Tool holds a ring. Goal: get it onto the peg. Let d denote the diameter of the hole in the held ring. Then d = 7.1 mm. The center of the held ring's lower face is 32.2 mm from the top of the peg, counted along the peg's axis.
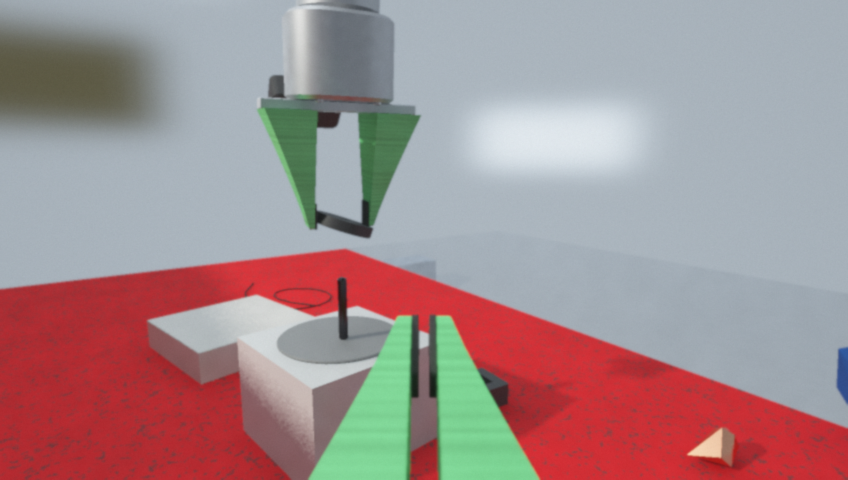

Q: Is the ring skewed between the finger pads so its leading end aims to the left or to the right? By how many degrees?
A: 19 degrees left
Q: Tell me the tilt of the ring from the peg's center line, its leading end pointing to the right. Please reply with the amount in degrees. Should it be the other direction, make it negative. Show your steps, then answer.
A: Leading end at (342, 229)
10 mm back along its center line: (346, 215)
If it were straight, that would be at (341, 214)
The difference has a component of 5.0 px to the right
At about 1.55 px/mm, that's 5.0 / 1.55 = 3.2 mm
Its upper end leans asin(3.2 / 10) = 19° that way, so its leading end points to the left
So: -19
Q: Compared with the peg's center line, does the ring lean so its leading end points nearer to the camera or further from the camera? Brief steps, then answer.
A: If it were straight, the ring would be seen about 82° from end-on
It's seen about 85° from end-on
Its upper end leans 85 - 82 = 3° further from the camera, so its leading end points nearer to the camera
So: nearer
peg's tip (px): (341, 277)
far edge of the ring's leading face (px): (341, 226)
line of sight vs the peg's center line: 76 degrees
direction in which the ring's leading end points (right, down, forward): [-0.31, 0.95, 0.05]
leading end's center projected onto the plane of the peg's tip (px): (343, 277)
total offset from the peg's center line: 1.3 mm
